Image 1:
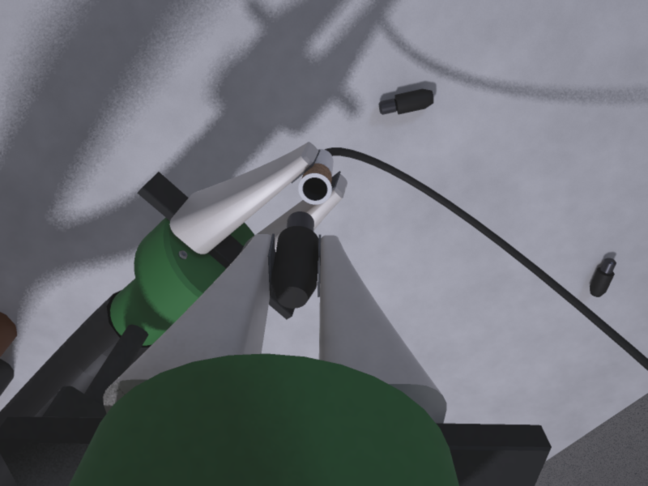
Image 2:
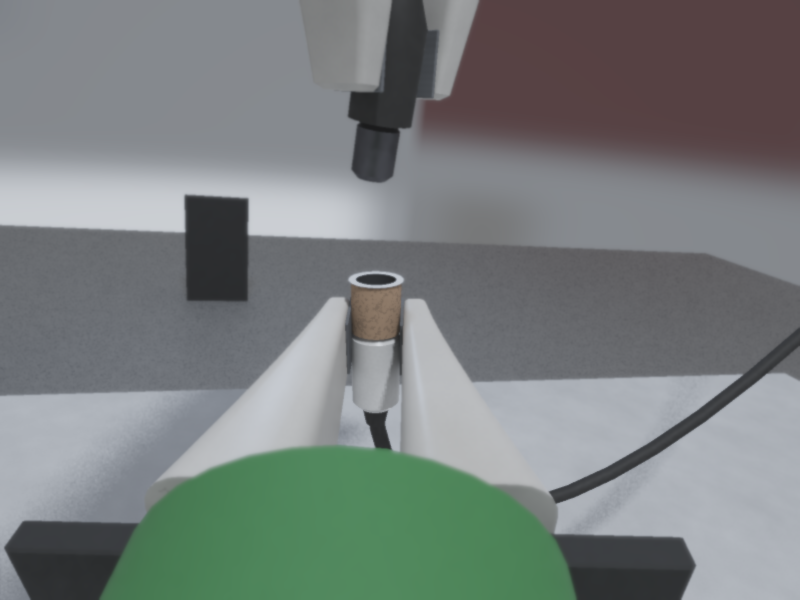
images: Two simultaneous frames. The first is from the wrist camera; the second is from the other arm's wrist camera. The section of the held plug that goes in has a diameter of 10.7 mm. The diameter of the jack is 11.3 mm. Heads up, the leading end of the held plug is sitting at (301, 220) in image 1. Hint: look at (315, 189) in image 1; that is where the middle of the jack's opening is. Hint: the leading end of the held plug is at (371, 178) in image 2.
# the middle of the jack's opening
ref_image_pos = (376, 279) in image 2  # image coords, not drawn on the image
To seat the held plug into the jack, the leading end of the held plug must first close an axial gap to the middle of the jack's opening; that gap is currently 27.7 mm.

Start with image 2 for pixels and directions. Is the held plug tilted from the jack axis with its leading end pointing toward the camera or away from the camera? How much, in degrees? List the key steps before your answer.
If it were straight, the held plug would be seen about 83° from end-on
It's seen about 77° from end-on
Its tail end leans 83 - 77 = 6° toward the camera, so its leading end points away from the camera
So: Away, 6°

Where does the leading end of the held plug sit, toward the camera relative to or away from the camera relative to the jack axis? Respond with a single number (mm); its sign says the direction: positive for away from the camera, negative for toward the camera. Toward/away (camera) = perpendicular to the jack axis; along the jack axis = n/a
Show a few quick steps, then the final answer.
Image 2: leading end at (371, 178), jack at (376, 279)
Image 1: leading end at (301, 220), jack at (315, 189)
Let g be the gap along the axis, d the offset away from image 2's camera, and s the offset to the right in image 2
s ≈ -1.3 mm
In image 2 it looks 25.4 mm out along the axis: 0.96 g + 0.29 d = 25.4
In image 1 it looks 13.0 mm out along the axis: 0.39 g - 0.77 d + 0.5 s = 13.0
Solving: g = 27.6 mm, d = -3.8 mm
So: -3.8

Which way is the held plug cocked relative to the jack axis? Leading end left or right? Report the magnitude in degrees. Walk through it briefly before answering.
Leading end at (371, 178)
30 mm back along its center line: (390, 49)
If it were straight, that would be at (371, 48)
The difference has a component of 18.6 px right
At about 4.32 px/mm, that's 18.6 / 4.32 = 4.3 mm
Its tail end leans asin(4.3 / 30) = 8° that way, so its leading end points left
So: Left, 8°
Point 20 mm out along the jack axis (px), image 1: (311, 207)
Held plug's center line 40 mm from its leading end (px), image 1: (292, 292)
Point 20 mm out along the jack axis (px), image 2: (376, 206)
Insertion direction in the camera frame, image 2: [-0.02, 0.95, 0.33]
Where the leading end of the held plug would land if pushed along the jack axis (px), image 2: (371, 283)
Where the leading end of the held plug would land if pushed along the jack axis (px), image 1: (307, 192)

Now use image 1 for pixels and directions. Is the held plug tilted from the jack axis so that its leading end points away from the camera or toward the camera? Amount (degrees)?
Toward, 10°

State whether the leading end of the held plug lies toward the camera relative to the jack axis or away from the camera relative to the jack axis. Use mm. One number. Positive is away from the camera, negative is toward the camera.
+2.5

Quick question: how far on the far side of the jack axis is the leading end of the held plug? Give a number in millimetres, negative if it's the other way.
+2.5
